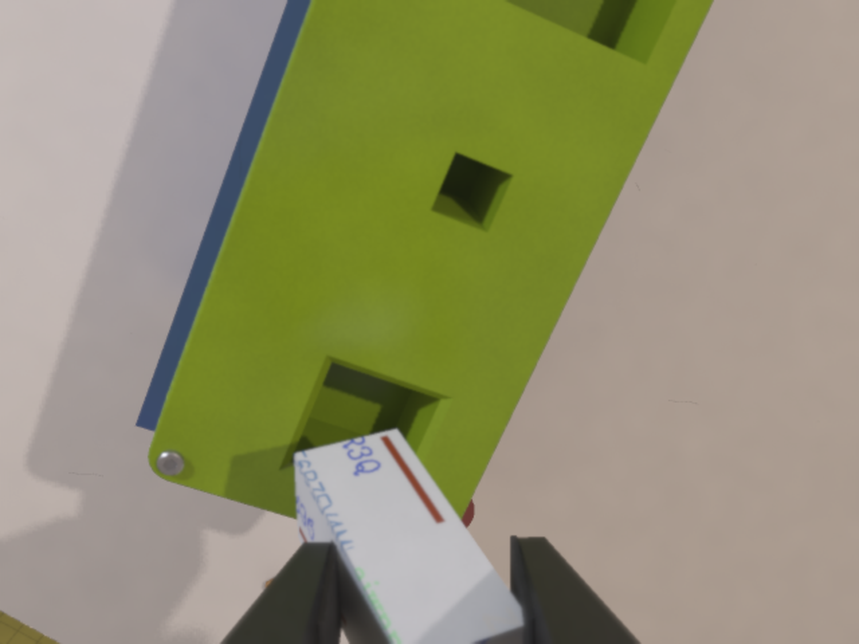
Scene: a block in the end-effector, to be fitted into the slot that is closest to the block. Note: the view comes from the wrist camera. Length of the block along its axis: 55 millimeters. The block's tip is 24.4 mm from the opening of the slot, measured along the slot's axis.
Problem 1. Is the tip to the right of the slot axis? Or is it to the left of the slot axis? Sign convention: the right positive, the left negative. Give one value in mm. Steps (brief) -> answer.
Tip at (347, 483), slot at (365, 434)
Gap along the axis ≈ 24.4 mm
Pushed straight in, it lands at (343, 429)
Its miss has a component of 21.4 px to the left
Scale that way ≈ 4.37 px/mm
Offset = 21.4 / 4.37 = 4.9 mm
Answer: -4.9
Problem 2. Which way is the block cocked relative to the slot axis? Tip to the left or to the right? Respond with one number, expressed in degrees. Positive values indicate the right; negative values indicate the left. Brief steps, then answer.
Tip at (347, 483)
30 mm back along its center line: (404, 582)
If it were straight, that would be at (352, 569)
The difference has a component of 51.0 px to the right
At about 5.59 px/mm, that's 51.0 / 5.59 = 9.1 mm
Its tail end leans asin(9.1 / 30) = 18° that way, so its tip points to the left
Answer: -18
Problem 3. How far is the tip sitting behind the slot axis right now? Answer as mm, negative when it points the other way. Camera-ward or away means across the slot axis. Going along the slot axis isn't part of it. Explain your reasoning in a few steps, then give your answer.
Tip at (347, 483), slot at (365, 434)
Gap along the axis ≈ 24.4 mm
Pushed straight in, it lands at (343, 429)
Its miss has a component of 7.3 px toward the viewer
Scale that way ≈ 3.9 px/mm
Offset = 7.3 / 3.9 = 1.9 mm
Answer: -1.9
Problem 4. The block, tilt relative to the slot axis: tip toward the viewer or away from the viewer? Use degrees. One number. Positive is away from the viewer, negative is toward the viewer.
-11
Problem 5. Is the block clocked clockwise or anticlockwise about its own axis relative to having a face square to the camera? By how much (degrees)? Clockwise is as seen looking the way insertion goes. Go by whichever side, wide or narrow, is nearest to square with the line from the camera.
22 degrees clockwise
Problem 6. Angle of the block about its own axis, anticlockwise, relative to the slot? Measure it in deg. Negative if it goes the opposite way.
24
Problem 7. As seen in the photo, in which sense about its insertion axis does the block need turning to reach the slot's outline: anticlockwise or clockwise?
clockwise
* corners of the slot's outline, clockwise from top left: (331, 365), (442, 403), (397, 499), (289, 466)
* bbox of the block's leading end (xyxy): [294, 428, 396, 537]
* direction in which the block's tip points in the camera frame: [-0.41, -0.47, 0.78]
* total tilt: 21 degrees
